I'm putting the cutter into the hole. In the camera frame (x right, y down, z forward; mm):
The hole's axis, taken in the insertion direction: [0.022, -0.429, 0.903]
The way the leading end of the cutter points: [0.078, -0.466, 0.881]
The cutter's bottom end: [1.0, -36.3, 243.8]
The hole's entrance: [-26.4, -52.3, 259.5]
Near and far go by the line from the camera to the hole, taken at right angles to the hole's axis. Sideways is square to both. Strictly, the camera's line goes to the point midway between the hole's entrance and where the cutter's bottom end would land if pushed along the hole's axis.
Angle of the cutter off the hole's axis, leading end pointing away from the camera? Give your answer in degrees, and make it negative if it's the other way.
-3
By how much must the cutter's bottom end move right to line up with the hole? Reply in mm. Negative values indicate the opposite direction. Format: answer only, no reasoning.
-29
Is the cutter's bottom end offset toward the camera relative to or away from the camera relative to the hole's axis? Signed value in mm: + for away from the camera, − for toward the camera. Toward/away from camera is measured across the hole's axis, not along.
0
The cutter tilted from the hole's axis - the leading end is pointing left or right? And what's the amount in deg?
right, 2 degrees
